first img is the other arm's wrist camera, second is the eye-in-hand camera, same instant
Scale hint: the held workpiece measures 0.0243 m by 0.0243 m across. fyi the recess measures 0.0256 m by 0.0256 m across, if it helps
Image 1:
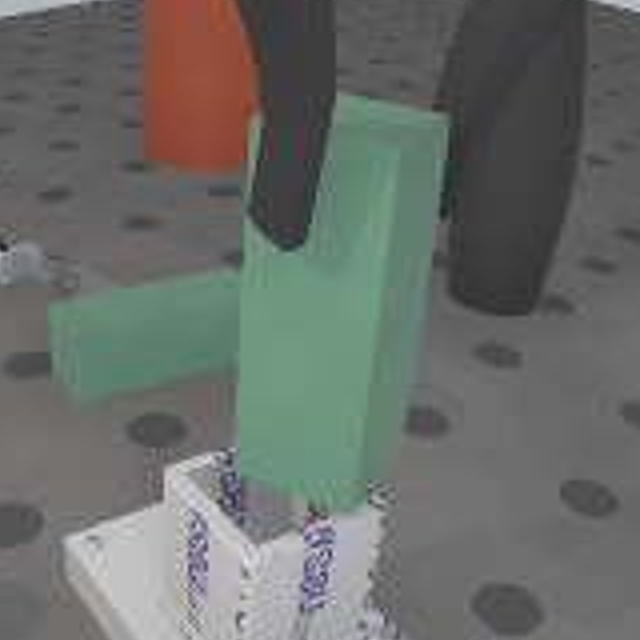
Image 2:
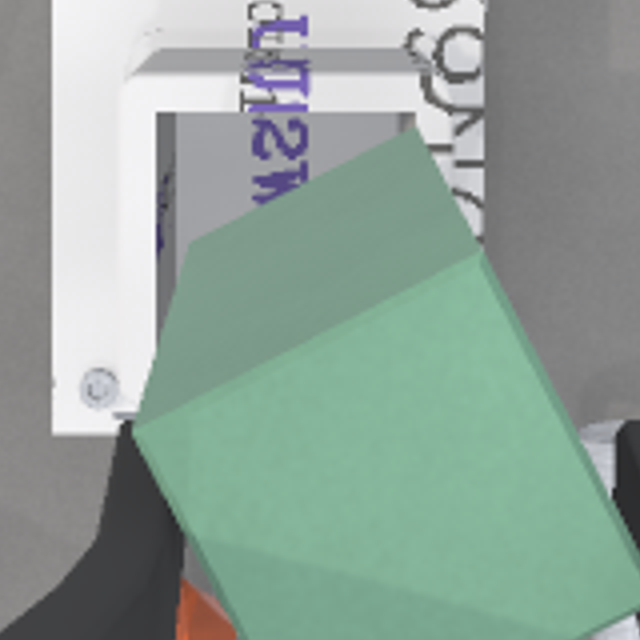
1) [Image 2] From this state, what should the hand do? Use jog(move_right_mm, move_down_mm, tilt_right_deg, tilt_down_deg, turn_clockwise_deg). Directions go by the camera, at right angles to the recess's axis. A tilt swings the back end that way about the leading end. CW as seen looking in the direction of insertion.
jog(-7.3, -4.2, 0, 0, 27)
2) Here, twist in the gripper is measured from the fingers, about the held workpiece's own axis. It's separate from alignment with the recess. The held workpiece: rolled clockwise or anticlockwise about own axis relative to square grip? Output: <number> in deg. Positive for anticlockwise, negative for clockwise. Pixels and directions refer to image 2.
27
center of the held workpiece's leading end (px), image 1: (319, 462)
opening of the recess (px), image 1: (273, 487)
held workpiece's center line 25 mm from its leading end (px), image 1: (331, 349)
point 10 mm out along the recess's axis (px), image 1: (277, 445)
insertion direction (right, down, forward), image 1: [-0.04, 0.79, 0.61]
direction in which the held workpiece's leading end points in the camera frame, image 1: [-0.04, 0.79, 0.61]
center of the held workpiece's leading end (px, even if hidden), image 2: (361, 295)
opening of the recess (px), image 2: (285, 241)
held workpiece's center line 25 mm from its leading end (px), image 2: (371, 355)
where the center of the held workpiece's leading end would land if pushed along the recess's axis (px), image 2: (359, 283)
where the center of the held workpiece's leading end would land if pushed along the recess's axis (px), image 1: (316, 487)
